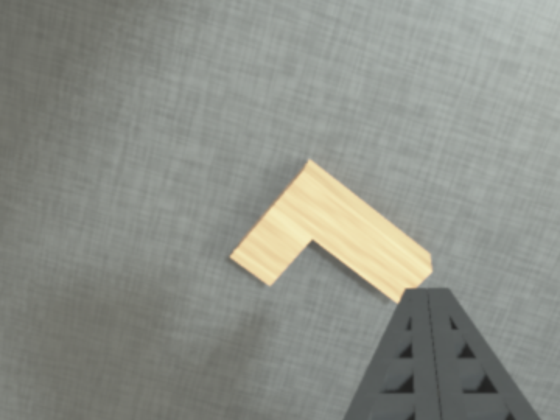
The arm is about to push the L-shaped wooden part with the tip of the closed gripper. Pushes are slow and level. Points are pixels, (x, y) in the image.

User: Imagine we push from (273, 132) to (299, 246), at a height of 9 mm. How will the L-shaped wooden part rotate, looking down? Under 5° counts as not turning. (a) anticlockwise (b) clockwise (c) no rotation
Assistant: a
